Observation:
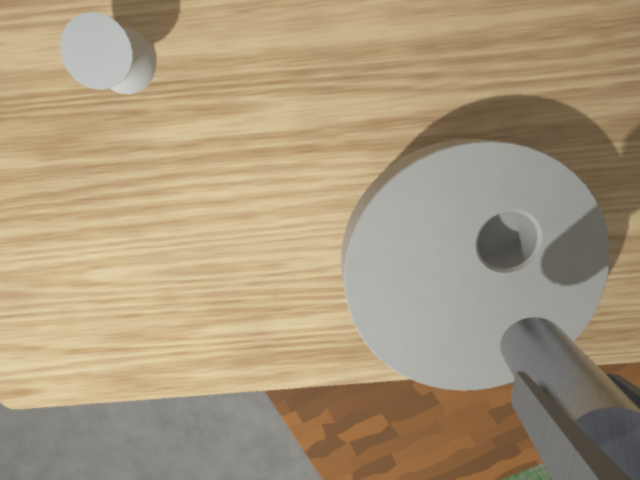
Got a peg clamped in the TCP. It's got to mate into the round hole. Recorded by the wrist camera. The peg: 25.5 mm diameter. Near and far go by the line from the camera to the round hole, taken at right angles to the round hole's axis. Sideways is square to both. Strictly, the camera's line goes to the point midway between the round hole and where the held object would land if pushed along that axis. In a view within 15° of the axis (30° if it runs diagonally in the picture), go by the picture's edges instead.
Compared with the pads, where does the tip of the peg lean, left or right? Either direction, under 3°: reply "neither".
Right
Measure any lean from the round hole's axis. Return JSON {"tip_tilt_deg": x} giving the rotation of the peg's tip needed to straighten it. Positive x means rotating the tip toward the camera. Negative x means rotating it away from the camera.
{"tip_tilt_deg": 7}
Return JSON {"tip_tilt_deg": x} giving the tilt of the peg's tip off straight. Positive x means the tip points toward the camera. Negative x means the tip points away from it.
{"tip_tilt_deg": -7}
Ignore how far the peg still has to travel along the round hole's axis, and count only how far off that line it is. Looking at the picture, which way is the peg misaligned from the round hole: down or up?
Down
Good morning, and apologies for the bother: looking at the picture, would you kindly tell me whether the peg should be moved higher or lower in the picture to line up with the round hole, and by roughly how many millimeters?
Higher, by 28.7 mm
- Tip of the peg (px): (532, 346)
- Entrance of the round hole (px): (508, 241)
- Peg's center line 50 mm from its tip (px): (592, 423)
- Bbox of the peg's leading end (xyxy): [500, 317, 566, 374]
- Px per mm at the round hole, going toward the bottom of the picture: 2.2
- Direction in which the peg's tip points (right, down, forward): [0.15, -0.23, 0.96]
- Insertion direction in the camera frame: [0.01, -0.26, 0.97]
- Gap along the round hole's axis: 37.1 mm
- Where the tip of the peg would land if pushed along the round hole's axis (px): (495, 309)
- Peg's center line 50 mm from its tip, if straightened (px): (615, 428)
